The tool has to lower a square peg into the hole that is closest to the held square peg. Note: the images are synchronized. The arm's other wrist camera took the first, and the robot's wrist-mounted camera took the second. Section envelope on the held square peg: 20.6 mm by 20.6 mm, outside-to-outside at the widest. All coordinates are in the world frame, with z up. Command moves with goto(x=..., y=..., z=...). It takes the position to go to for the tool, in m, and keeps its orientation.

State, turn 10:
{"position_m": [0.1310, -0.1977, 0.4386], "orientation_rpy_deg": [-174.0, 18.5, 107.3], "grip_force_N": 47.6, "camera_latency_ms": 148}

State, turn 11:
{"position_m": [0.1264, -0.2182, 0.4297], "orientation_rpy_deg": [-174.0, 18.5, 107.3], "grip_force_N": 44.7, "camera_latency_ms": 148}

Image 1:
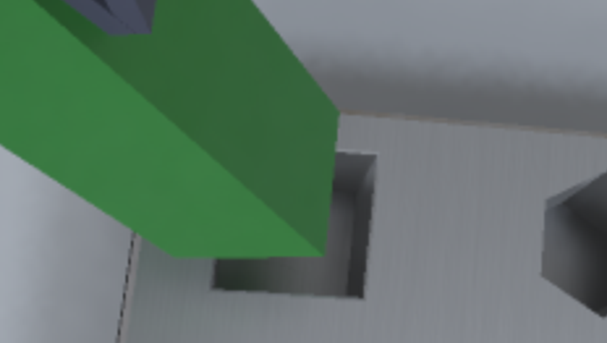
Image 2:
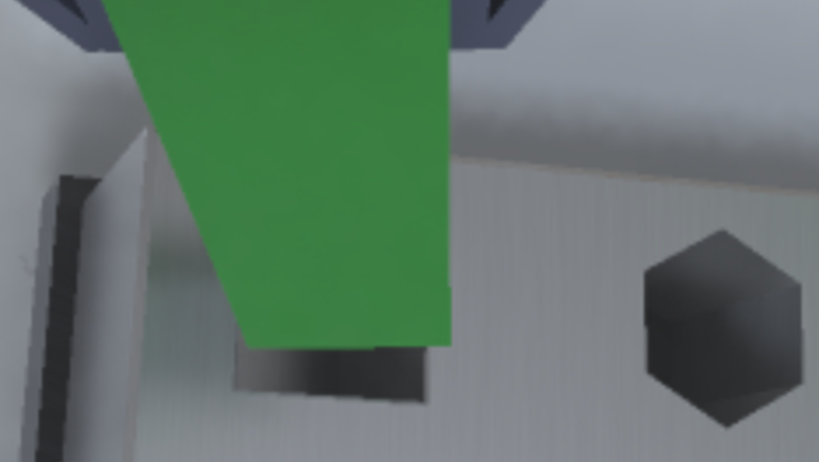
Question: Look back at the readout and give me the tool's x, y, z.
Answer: [0.1264, -0.2182, 0.4297]
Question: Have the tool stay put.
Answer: goto(x=0.1264, y=-0.2182, z=0.4297)
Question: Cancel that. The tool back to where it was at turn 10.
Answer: goto(x=0.1310, y=-0.1977, z=0.4386)
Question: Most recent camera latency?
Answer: 148 ms
